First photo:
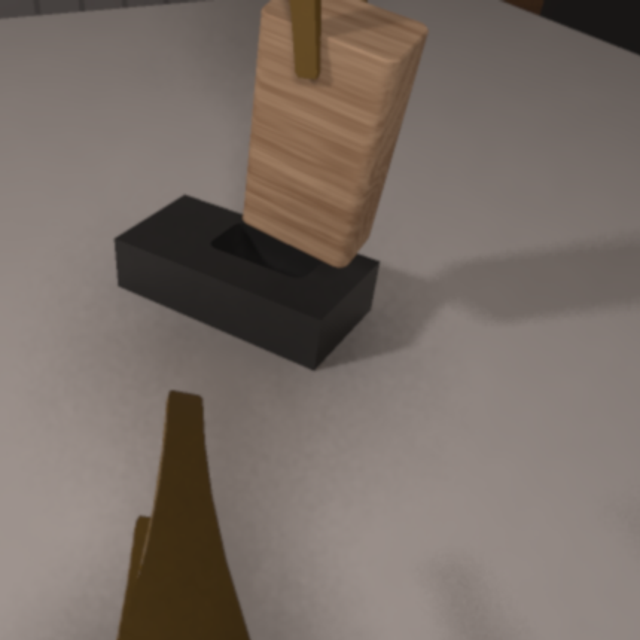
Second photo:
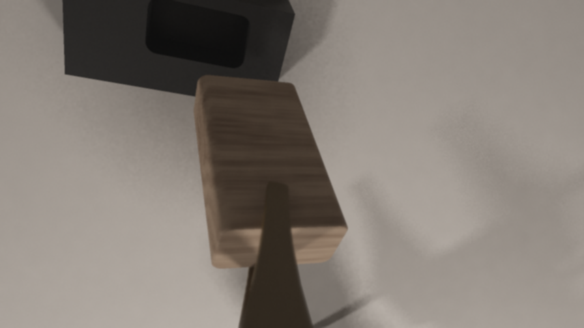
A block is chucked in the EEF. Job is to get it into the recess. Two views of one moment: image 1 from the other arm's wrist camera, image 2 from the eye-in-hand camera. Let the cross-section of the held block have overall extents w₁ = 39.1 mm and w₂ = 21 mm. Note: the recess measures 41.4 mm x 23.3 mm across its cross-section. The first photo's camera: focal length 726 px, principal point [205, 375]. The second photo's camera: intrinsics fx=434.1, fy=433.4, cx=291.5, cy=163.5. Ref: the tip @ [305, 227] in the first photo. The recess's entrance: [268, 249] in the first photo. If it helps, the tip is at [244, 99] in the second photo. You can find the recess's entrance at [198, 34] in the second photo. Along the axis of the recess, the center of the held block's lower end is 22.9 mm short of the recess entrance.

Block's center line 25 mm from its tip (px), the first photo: [317, 165]
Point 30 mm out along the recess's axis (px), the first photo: [274, 173]
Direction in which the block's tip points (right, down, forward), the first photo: [-0.03, 0.57, 0.82]
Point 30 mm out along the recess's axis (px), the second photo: [194, 61]
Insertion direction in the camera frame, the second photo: [-0.12, -0.57, 0.82]
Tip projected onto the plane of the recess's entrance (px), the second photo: [242, 76]
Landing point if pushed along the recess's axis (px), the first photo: [299, 285]

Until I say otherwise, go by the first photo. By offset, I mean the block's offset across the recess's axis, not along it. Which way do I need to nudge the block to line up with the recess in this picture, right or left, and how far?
Left, 12 mm

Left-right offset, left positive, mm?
-12 mm

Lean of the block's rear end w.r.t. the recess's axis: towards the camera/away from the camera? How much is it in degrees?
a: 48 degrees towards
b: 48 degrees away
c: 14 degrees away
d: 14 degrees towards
d

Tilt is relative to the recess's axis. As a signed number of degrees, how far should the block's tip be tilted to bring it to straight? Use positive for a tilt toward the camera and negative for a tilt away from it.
+14°

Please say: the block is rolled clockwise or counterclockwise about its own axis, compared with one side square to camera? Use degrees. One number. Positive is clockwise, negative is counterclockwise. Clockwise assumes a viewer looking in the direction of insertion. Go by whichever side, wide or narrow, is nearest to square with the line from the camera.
23

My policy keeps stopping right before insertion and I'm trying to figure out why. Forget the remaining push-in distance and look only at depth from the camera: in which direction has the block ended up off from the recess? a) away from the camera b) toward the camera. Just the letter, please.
b

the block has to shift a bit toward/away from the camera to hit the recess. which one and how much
away, 23 mm

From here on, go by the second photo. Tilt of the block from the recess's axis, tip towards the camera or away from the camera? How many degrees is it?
12 degrees towards

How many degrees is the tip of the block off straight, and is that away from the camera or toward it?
12°, toward the camera

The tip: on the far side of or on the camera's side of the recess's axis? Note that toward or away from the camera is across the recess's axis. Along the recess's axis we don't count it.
Far side

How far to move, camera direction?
17 mm toward the camera.

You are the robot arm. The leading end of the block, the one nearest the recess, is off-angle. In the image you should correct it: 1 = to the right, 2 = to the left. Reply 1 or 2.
1

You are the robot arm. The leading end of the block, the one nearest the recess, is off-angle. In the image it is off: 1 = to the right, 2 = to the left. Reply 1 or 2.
2
